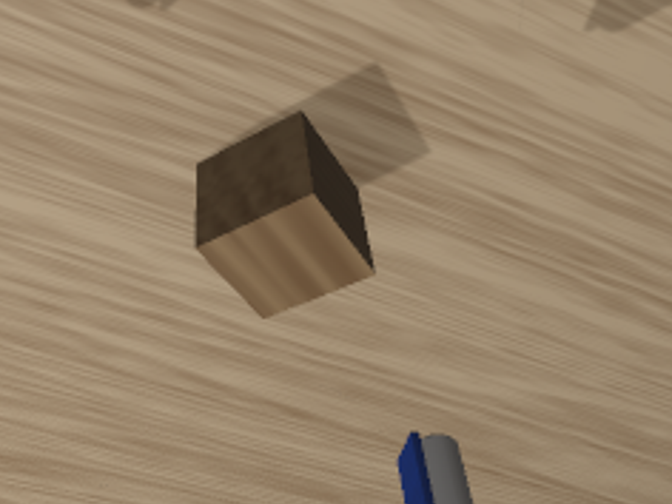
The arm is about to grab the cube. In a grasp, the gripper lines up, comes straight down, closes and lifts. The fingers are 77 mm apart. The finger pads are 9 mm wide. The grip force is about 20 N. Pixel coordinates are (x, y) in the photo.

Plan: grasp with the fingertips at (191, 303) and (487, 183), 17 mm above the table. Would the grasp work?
Yes
